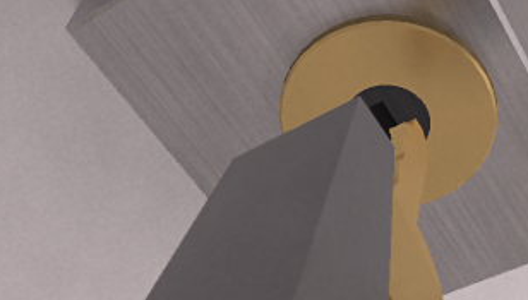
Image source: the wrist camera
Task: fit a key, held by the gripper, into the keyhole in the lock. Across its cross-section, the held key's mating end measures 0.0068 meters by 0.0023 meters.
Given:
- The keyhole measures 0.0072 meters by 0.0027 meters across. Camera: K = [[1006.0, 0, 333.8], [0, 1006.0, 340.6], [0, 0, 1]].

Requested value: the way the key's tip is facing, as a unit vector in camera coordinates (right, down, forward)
[0.16, -0.62, 0.77]

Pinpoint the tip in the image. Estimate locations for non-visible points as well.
(411, 128)

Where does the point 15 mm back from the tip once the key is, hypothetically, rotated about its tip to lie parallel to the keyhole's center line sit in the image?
(406, 195)

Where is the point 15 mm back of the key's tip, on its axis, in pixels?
(399, 183)

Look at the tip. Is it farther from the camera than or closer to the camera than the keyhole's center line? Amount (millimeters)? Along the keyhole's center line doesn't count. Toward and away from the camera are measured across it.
5.3 mm closer

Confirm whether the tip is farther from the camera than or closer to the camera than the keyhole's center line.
closer

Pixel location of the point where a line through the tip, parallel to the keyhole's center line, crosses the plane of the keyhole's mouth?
(414, 94)

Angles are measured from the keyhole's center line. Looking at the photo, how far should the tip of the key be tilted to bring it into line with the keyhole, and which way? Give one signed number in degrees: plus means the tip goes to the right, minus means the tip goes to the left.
-4°

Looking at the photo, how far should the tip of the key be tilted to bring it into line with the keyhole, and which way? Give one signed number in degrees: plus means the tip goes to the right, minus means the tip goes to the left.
-4°

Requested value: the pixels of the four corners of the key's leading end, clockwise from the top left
(401, 125), (415, 118), (422, 130), (408, 137)

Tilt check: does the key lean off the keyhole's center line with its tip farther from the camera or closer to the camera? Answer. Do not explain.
farther

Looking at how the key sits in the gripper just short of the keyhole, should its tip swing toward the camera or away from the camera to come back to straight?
Its tip should swing 6° toward the camera.
